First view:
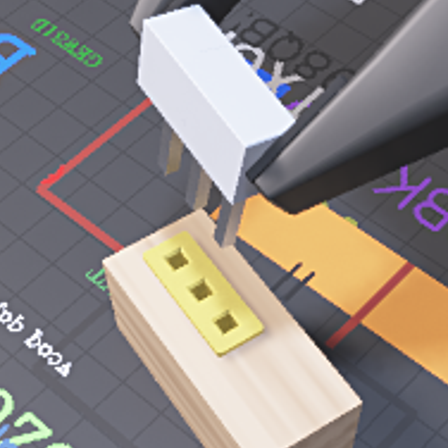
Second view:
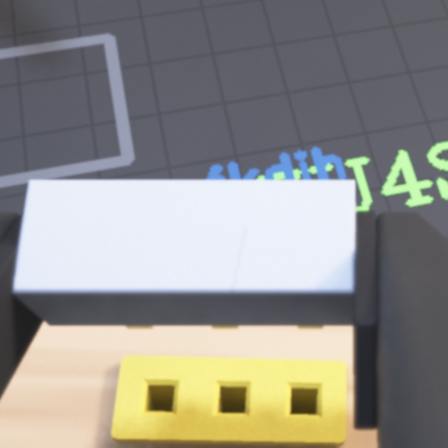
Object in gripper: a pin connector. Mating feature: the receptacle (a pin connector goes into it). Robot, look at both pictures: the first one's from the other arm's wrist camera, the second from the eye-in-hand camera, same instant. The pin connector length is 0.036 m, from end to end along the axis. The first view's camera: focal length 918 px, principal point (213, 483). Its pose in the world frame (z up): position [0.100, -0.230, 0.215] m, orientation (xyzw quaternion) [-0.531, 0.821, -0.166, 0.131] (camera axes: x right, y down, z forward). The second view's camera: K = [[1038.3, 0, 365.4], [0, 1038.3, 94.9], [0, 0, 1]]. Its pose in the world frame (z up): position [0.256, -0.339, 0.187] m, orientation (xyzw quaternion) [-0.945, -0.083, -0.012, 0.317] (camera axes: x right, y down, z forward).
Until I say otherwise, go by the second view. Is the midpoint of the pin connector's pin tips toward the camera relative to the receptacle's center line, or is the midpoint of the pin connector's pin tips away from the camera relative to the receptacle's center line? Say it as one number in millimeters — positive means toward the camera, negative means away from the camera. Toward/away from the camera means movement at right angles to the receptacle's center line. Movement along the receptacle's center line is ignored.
0
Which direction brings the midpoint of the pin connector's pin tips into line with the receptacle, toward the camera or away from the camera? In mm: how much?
0 mm
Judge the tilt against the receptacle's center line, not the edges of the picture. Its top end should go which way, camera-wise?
Away from the camera.
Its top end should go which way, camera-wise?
Away from the camera.
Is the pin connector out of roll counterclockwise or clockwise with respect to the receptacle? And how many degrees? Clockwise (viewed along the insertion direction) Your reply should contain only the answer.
0°
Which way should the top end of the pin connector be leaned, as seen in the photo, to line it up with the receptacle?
Right
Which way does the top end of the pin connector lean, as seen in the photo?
Left
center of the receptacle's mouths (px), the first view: (201, 290)
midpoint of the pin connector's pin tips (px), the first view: (195, 203)
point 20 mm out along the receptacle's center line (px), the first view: (197, 240)
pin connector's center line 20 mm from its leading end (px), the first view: (208, 135)
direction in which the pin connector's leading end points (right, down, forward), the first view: [-0.16, 0.44, 0.89]
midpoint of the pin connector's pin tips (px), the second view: (226, 316)
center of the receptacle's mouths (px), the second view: (232, 398)
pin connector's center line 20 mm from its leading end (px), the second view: (206, 275)
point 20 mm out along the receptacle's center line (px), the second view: (228, 350)
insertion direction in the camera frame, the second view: [-0.08, 0.60, 0.80]
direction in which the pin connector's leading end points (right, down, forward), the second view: [0.00, 0.44, 0.90]
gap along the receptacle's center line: 33 mm
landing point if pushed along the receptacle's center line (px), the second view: (232, 400)
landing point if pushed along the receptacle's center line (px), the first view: (202, 289)
